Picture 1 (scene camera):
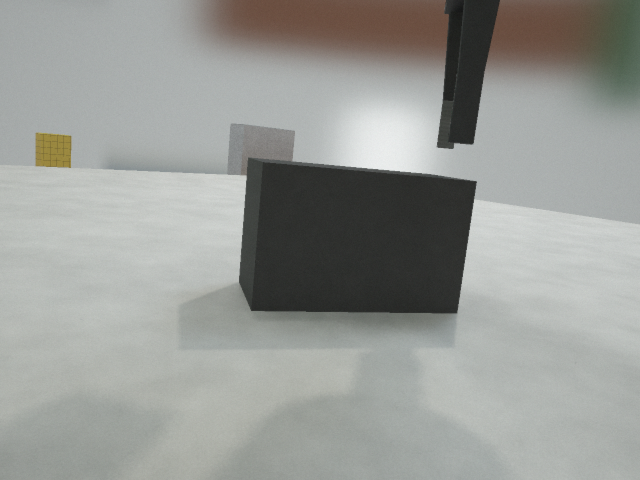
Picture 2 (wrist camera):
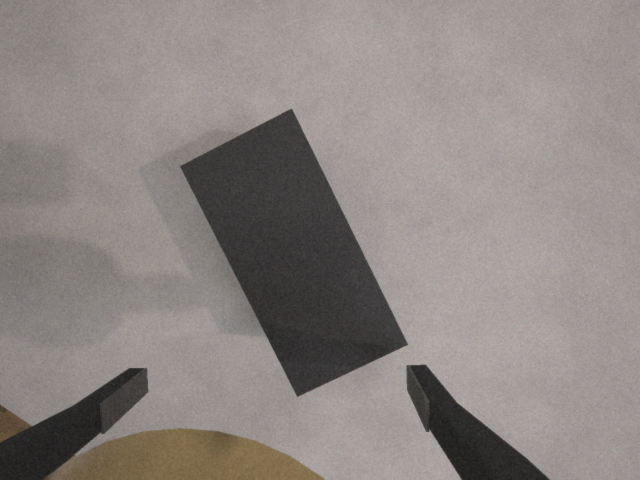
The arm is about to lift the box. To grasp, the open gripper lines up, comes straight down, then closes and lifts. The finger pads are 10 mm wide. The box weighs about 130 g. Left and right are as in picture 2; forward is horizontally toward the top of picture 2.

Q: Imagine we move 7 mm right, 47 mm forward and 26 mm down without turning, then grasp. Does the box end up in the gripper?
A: Yes.

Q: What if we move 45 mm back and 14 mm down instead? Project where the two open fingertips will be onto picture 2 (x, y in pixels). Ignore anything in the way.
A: (166, 459) and (398, 459)

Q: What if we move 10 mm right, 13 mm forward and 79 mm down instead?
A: (226, 305) and (396, 302)

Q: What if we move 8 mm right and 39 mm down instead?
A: (199, 346) and (404, 344)
